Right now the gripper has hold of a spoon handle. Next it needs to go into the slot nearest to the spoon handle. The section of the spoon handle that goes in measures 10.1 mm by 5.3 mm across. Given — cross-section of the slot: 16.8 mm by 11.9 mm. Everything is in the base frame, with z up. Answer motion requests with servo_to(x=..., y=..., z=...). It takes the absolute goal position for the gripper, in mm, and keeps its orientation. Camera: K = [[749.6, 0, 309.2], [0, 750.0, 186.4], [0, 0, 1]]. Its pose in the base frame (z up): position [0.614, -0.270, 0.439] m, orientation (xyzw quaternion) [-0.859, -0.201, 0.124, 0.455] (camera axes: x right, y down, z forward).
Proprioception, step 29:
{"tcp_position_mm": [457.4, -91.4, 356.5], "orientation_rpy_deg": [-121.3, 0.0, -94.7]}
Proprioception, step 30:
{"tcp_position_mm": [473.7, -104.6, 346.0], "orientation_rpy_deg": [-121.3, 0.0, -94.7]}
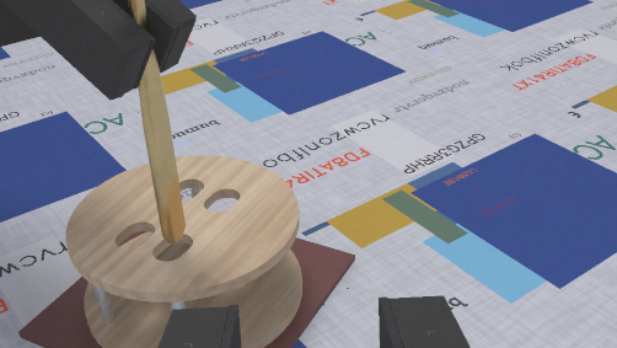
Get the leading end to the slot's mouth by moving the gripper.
servo_to(x=469.7, y=-102.1, z=339.1)
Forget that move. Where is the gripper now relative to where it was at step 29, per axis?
[16.3, -13.2, -10.5]
